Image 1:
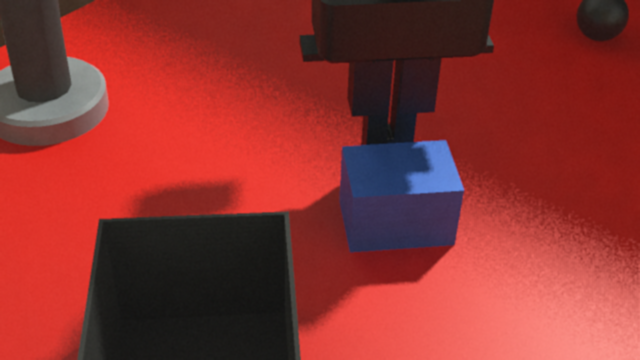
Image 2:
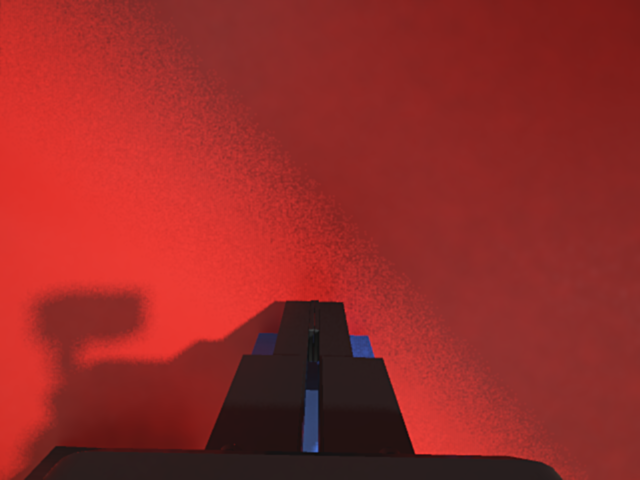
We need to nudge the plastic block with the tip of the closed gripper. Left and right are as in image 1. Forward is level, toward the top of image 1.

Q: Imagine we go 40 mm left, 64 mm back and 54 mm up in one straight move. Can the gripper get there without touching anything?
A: No.
